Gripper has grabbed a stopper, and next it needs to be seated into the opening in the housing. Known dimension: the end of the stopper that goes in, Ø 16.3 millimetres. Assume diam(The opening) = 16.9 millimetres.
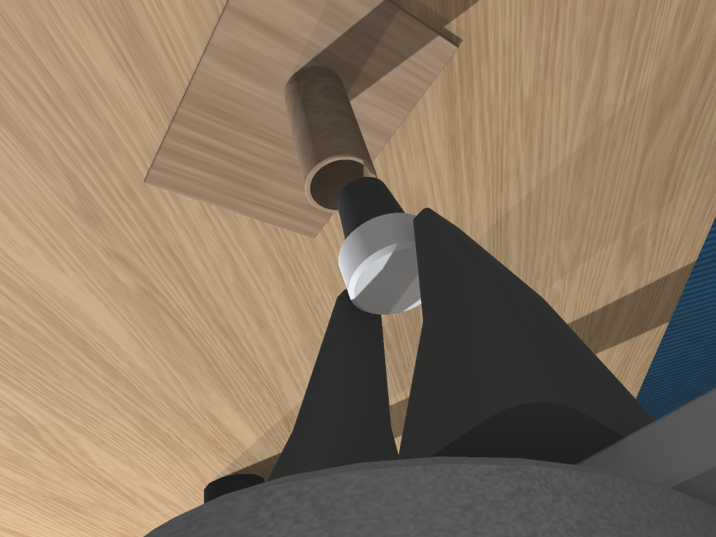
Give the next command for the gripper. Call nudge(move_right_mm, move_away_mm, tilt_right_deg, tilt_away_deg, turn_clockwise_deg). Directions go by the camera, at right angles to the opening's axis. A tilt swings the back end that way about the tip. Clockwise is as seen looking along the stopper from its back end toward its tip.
nudge(-4.3, 1.2, -4, 1, 0)

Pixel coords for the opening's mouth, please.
[341, 185]

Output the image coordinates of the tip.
[362, 198]

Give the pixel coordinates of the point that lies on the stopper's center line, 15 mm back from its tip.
[380, 237]

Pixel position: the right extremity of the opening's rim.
[371, 176]

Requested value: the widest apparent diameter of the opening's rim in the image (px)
63

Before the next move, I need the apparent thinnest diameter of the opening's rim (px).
49

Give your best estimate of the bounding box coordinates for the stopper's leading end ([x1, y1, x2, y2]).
[337, 176, 388, 219]

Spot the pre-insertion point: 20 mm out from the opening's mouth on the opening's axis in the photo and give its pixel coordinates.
[356, 237]

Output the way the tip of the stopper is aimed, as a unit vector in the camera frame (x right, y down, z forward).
[-0.27, -0.70, 0.66]

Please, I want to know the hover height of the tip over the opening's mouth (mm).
9

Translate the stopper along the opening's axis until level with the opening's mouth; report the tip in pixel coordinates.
[355, 177]

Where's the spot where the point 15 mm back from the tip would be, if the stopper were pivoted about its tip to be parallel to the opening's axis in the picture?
[376, 239]

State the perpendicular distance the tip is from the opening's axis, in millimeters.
4
